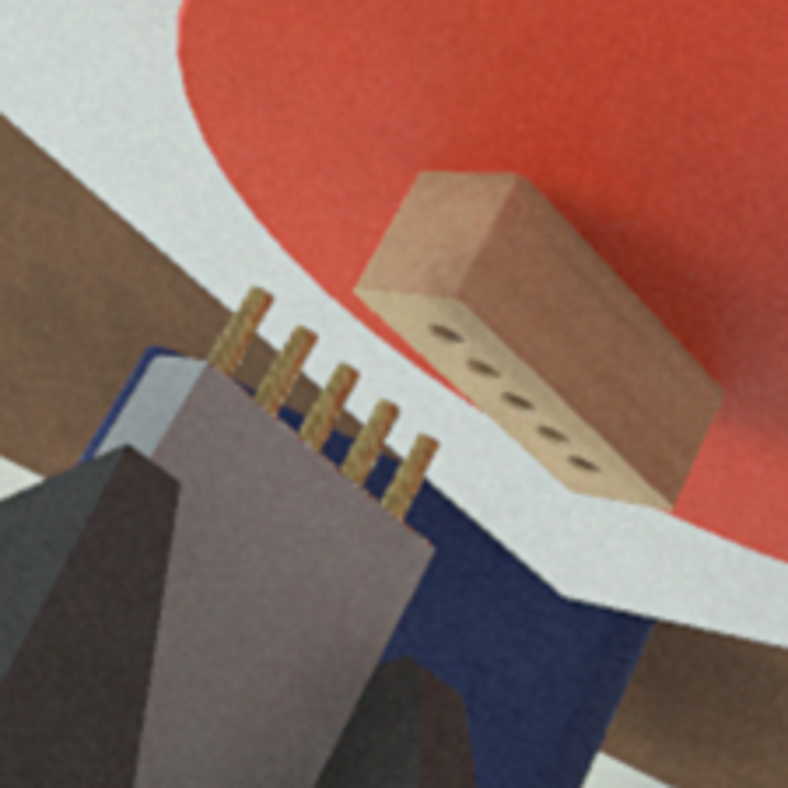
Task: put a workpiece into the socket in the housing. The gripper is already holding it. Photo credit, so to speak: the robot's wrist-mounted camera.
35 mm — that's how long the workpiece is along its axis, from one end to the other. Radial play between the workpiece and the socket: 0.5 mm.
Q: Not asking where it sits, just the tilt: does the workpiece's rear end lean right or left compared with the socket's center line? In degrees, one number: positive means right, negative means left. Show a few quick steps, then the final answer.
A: Tip at (349, 369)
30 mm back along its center line: (145, 735)
If it were straight, that would be at (147, 737)
The difference has a component of 3.0 px left
At about 14.53 px/mm, that's 3.0 / 14.53 = 0.2 mm
Its rear end leans asin(0.2 / 30) = 0° that way
Answer: 0
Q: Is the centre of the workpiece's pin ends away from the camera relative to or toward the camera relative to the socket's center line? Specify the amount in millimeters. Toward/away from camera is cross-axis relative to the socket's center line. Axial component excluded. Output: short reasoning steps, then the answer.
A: Tip at (349, 369), socket at (519, 404)
Gap along the axis ≈ 6.9 mm
Pushed straight in, it lands at (391, 293)
Its miss has a component of 38.9 px toward the camera
Scale that way ≈ 4.13 px/mm
Offset = 38.9 / 4.13 = 9.4 mm
Answer: toward, 9.4 mm
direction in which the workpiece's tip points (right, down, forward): [0.42, -0.80, 0.43]
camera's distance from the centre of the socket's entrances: 15.7 cm
